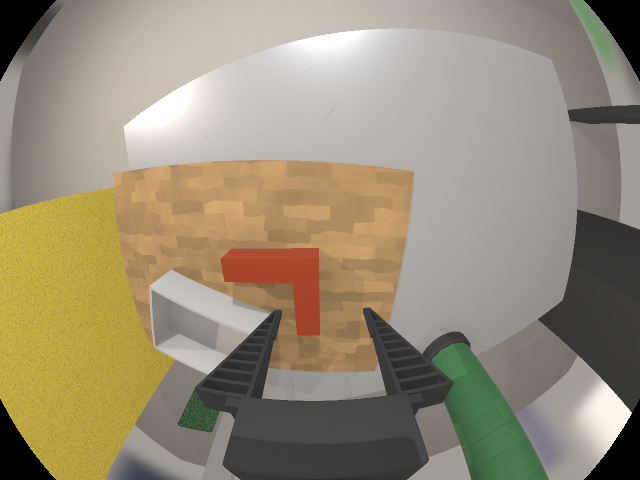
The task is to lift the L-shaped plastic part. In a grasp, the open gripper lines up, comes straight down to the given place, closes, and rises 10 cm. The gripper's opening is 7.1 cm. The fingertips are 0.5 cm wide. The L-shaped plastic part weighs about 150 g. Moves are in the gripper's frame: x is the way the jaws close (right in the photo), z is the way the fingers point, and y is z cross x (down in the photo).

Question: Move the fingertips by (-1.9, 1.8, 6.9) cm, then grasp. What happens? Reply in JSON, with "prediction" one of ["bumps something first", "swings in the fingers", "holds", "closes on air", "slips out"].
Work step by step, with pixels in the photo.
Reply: Open fingertips: (276, 291) and (336, 290)
Their height above the table: 1.2 cm
Way in: clear.
The fingers overlap it by 2.2 cm from their tips.
Width at the pads: 2.7 cm
Once gripped, the pads press on it head-on.
Weight: about 150 g
Center of mass: (286, 281), 2.8 cm horizontally from the middle of where it's gripped
The pads can hold that.
Answer: {"prediction": "holds"}

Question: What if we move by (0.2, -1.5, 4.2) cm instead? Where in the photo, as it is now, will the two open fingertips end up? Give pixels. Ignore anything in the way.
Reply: (289, 276) and (359, 274)

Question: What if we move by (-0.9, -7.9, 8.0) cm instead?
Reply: (279, 208) and (344, 206)
